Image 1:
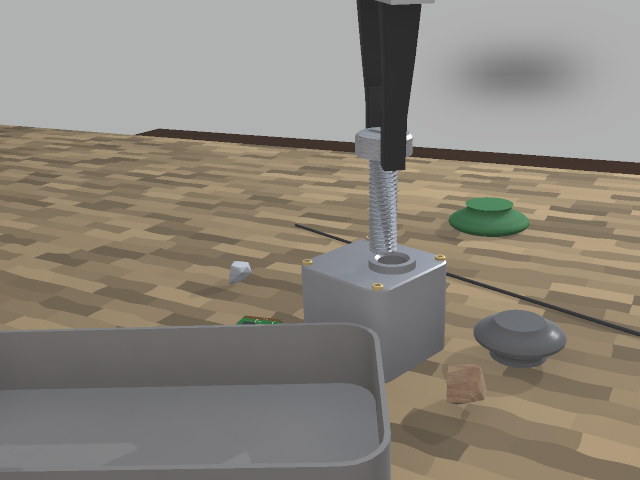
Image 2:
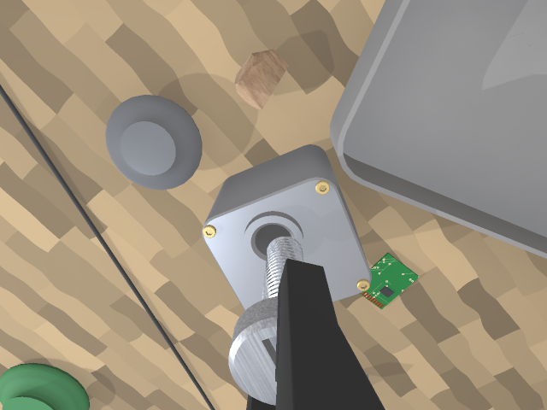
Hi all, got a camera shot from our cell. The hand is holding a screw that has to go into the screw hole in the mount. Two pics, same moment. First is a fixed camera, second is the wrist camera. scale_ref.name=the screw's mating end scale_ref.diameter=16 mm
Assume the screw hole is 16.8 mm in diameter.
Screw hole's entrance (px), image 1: [392, 258]
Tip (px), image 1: [382, 249]
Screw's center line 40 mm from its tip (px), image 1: [383, 181]
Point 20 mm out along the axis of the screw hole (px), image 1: [391, 224]
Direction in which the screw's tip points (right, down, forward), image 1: [0.03, 0.92, 0.39]
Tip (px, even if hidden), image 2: [284, 251]
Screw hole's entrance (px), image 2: [273, 242]
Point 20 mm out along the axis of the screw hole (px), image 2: [271, 267]
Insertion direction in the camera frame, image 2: [0.04, -0.40, 0.91]
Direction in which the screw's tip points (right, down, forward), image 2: [0.03, -0.35, 0.94]
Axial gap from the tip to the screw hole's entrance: 6 mm
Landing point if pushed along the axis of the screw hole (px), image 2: [285, 244]
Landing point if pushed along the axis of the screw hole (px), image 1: [382, 259]
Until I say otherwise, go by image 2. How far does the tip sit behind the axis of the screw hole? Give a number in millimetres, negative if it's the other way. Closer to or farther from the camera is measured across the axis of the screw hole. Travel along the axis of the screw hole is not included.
1
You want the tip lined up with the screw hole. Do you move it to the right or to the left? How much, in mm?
Left, 5 mm
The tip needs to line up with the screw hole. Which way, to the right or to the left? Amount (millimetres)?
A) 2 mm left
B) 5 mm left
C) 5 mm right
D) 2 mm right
B
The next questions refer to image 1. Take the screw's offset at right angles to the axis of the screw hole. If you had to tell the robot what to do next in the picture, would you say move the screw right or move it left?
I'd say move it right.
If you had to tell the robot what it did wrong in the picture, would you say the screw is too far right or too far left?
I'd say it's too far left.
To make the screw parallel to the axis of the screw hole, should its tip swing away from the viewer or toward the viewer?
Toward
